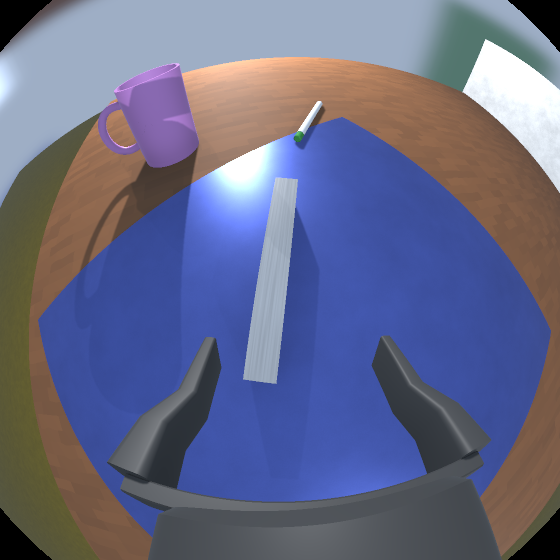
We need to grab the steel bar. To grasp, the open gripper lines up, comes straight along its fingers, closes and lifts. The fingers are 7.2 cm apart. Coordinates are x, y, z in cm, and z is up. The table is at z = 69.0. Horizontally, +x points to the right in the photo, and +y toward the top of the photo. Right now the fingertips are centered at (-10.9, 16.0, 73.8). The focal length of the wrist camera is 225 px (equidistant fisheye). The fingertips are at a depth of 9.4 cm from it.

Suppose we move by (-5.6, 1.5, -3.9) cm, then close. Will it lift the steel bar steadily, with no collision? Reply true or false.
false
